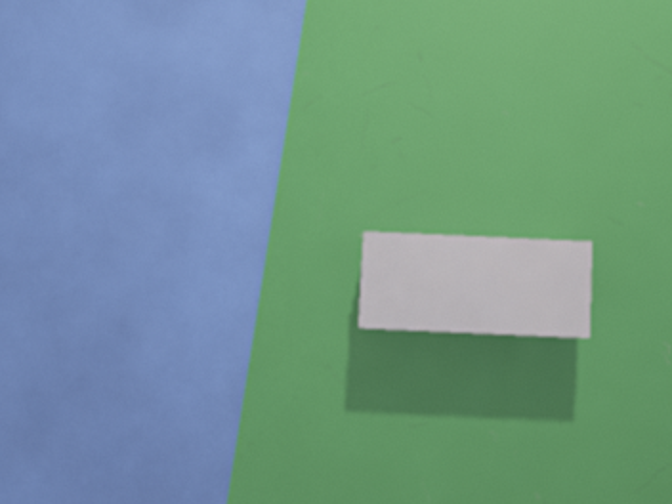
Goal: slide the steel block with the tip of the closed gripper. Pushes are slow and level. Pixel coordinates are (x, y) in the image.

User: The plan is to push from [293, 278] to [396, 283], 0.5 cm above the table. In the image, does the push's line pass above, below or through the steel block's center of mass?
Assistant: Through it

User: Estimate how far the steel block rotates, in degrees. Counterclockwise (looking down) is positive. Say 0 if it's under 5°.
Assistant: 0
